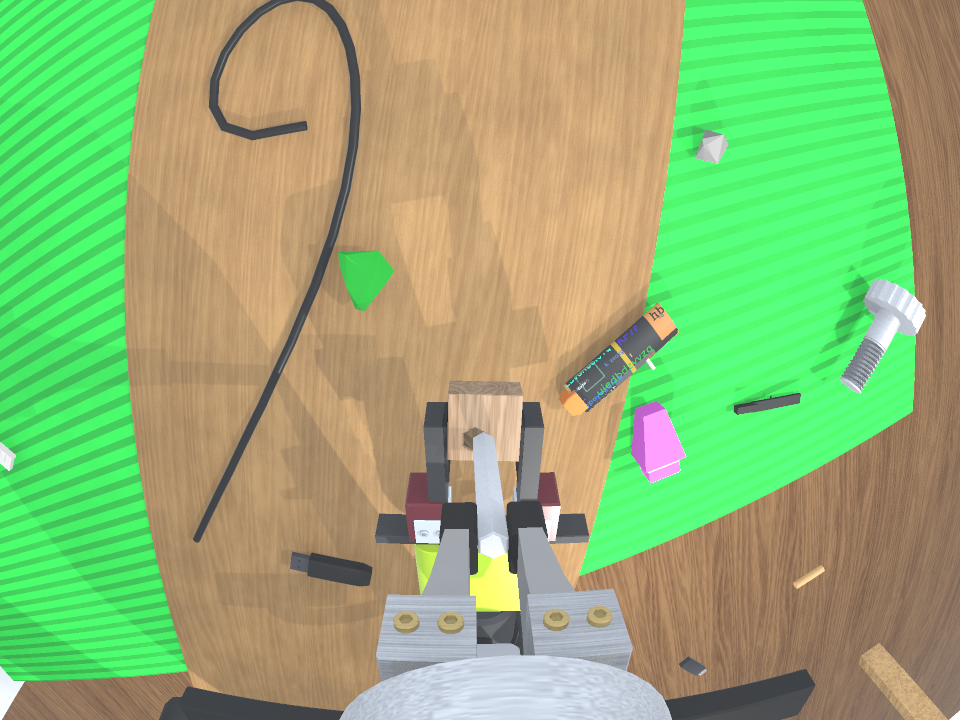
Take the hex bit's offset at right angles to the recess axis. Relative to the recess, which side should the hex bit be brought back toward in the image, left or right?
Left

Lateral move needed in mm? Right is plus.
-4 mm

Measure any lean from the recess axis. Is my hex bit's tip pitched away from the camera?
Yes.
